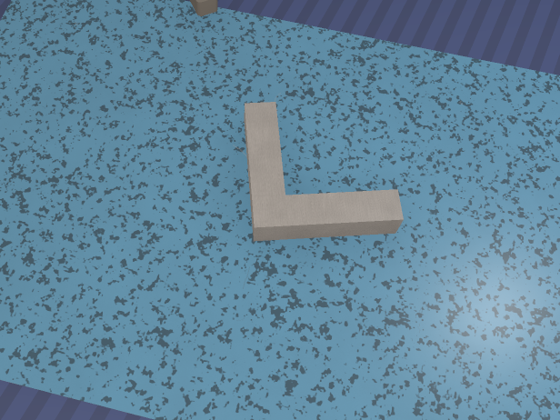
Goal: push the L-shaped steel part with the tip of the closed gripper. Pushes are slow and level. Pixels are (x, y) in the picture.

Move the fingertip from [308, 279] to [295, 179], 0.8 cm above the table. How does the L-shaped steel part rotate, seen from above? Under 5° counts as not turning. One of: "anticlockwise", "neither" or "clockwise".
neither

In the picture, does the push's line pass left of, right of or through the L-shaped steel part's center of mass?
Through it

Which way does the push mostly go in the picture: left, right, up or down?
up
